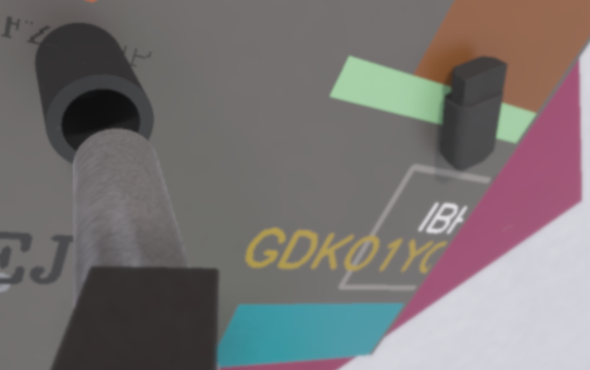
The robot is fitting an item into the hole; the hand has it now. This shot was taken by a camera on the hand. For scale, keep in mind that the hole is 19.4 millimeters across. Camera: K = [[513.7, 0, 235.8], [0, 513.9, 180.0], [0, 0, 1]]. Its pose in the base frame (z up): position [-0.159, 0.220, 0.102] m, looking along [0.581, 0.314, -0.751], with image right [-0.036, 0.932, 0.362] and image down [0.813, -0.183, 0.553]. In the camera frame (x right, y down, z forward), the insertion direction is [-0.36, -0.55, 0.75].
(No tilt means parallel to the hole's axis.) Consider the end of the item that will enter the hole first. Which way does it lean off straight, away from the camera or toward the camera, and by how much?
Away from the camera, 6°
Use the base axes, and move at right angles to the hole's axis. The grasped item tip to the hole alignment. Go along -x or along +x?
+x
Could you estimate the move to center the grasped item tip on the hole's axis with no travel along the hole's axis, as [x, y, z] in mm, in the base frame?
[0.8, 0.1, 0.0]
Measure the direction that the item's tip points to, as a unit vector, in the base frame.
[0.08, 0.11, -0.99]
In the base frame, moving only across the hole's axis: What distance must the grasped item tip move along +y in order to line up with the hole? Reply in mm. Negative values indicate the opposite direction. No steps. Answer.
0.1
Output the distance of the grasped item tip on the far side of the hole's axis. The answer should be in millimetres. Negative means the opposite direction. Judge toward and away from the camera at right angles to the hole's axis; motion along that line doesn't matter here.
-0.8
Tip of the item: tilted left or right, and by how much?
Right by 5°
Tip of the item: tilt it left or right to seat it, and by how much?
Left by 5°
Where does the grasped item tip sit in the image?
(116, 166)
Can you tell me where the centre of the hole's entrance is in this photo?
(101, 124)
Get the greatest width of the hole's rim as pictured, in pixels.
79 px
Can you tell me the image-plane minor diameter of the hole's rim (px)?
68 px
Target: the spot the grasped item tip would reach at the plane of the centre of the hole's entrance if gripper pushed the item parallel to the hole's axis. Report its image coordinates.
(100, 121)
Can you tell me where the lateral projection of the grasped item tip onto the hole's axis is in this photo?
(117, 169)
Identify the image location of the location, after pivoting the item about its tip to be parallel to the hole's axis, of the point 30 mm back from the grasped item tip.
(148, 258)
